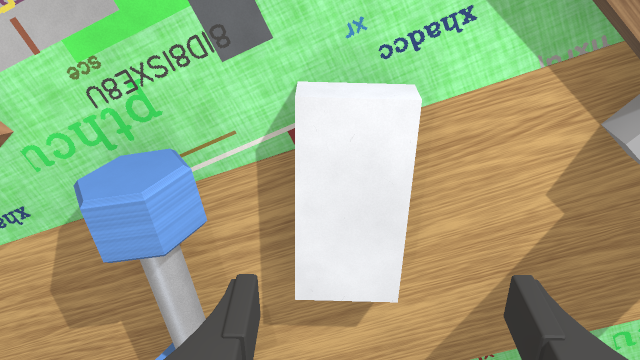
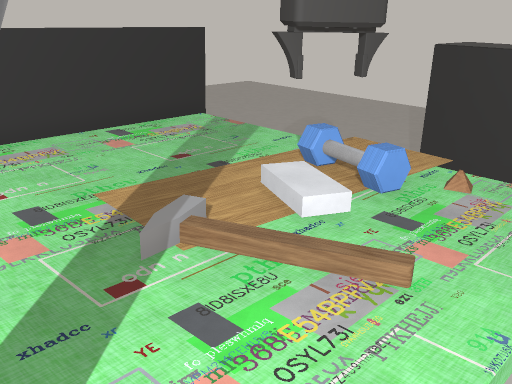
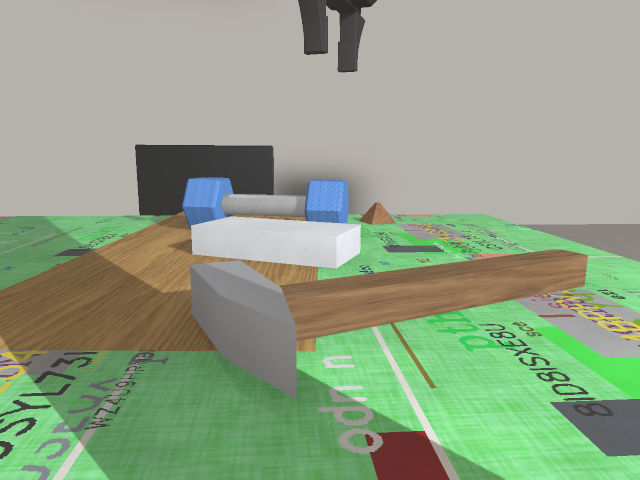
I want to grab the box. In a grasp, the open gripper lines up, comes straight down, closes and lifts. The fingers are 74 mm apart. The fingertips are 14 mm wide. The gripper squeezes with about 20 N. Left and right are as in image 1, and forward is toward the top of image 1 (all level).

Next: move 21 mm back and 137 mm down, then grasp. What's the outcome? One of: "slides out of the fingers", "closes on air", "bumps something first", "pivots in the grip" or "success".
success
